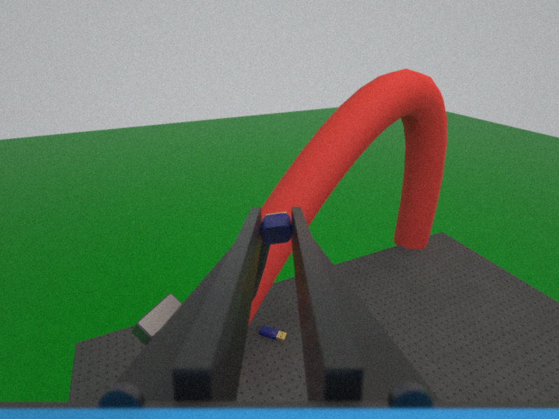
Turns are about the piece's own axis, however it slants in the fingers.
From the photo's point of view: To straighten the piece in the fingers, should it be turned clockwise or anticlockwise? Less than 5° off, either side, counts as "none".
Clockwise
